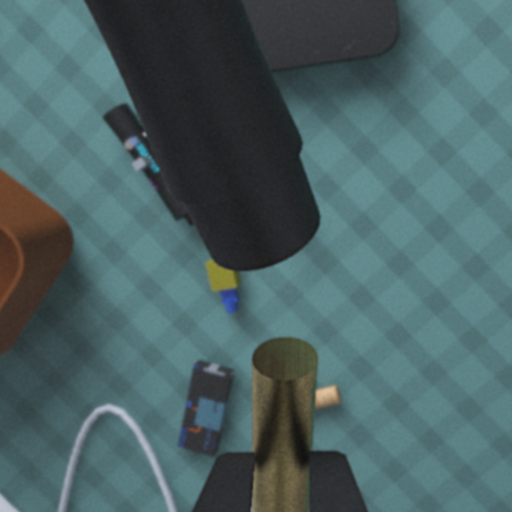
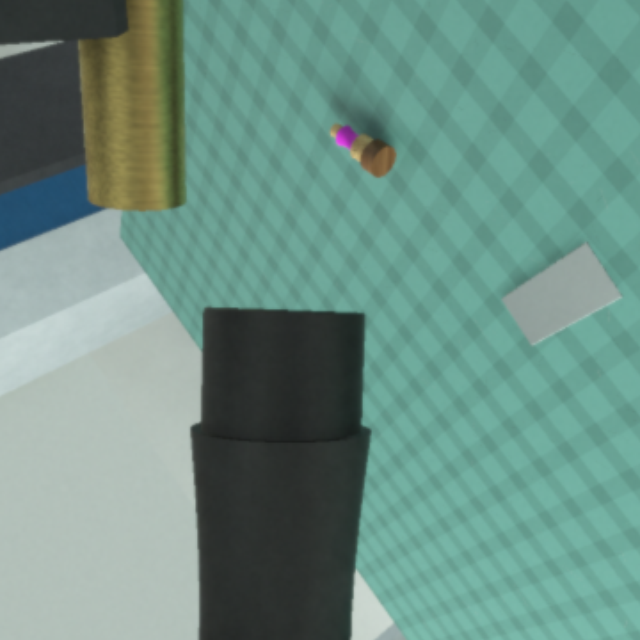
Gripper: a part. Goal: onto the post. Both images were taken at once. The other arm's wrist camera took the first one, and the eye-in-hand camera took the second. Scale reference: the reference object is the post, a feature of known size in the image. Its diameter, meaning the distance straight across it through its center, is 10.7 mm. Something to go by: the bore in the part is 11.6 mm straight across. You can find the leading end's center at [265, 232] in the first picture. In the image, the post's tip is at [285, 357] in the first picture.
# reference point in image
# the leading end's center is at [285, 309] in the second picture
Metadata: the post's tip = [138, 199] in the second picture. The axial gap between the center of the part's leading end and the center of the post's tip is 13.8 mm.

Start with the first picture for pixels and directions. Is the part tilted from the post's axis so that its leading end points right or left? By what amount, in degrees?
right, 19°
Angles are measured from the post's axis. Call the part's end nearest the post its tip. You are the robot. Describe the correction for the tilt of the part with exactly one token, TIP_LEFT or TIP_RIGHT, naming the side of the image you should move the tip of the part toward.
TIP_LEFT
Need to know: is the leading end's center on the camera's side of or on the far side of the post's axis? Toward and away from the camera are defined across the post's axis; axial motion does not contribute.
far side
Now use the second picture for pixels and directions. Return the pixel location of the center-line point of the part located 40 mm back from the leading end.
[276, 617]
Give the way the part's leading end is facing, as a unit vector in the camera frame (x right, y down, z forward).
[0.04, -1.00, -0.05]
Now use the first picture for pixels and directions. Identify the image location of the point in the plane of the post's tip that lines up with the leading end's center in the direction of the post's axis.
[264, 297]
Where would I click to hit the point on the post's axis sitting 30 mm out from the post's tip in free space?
[290, 190]
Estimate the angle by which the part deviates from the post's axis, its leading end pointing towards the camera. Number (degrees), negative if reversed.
-8
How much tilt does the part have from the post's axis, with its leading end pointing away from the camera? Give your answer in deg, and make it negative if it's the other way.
8
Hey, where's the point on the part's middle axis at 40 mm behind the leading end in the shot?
[171, 13]
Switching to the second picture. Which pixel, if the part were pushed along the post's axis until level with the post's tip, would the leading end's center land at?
[289, 203]
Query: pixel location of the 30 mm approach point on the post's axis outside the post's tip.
[147, 429]
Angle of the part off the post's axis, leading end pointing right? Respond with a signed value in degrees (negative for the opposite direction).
1
